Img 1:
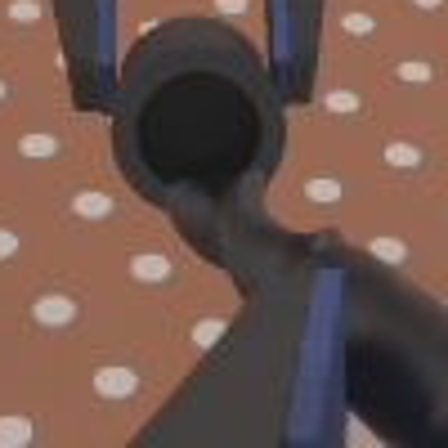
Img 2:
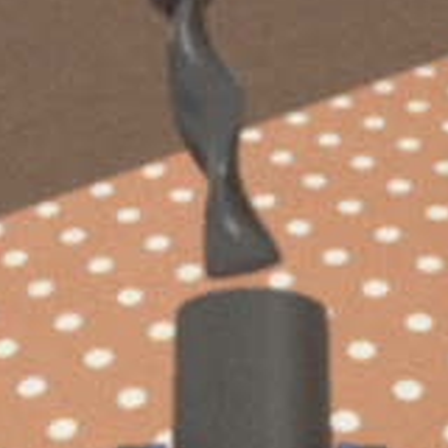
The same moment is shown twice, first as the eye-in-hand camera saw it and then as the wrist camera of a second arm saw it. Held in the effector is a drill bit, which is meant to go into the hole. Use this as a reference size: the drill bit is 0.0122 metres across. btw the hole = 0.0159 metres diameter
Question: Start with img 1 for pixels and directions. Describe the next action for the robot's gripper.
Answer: Swing the drill bit's back end 12° left, pivoting on its leading end. Move the drill bit 6.2 mm up in the image. Then guide it straight in.
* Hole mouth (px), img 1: (199, 133)
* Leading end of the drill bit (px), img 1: (211, 198)
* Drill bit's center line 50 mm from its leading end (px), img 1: (332, 301)
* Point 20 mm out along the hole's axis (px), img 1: (203, 164)
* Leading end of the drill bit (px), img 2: (245, 268)
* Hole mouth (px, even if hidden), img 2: (252, 317)
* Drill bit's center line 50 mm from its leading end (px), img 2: (185, 3)
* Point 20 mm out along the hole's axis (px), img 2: (252, 194)
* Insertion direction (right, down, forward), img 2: [0.00, 0.93, -0.36]
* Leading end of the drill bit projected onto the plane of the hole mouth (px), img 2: (244, 333)
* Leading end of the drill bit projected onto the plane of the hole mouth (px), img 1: (209, 180)
